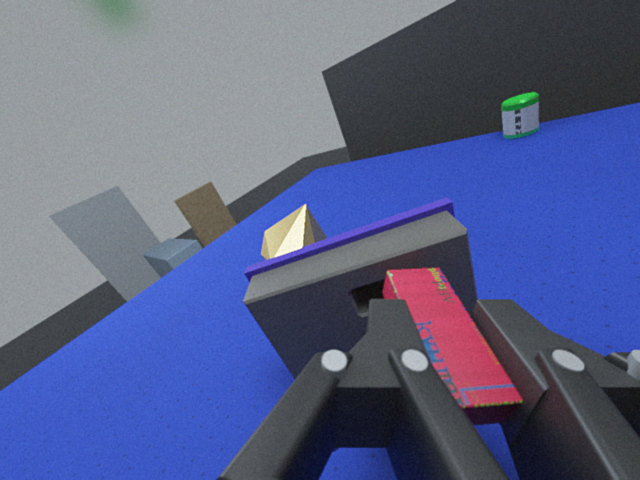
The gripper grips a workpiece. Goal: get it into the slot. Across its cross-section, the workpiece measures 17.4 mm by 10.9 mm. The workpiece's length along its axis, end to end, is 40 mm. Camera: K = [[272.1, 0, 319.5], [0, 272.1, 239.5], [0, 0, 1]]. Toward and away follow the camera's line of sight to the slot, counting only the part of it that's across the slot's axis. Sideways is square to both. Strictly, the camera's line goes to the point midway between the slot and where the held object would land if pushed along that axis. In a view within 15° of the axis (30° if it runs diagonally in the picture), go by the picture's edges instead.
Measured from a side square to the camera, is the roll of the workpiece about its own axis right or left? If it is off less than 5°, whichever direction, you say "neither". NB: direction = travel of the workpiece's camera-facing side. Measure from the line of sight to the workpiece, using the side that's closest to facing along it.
right
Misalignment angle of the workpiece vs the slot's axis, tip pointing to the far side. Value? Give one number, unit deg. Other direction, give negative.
-10
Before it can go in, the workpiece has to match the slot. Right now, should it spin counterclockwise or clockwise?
counterclockwise
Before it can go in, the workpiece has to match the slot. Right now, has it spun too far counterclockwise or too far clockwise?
clockwise
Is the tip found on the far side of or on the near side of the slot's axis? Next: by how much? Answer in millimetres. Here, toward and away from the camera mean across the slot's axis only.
near side, 8.6 mm
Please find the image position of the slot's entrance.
[379, 296]
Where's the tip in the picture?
[410, 280]
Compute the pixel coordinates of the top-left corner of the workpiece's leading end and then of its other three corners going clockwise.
[387, 269], [440, 267], [431, 290], [382, 293]
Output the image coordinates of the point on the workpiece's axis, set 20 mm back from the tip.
[435, 333]
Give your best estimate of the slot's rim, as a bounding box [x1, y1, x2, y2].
[350, 276, 408, 315]
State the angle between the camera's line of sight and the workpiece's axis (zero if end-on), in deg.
50°
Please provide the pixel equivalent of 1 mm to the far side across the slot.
2.1
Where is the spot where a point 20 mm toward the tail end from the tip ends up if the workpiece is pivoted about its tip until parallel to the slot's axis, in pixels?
[432, 325]
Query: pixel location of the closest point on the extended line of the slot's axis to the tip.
[383, 310]
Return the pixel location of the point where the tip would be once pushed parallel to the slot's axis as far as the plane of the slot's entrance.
[404, 268]
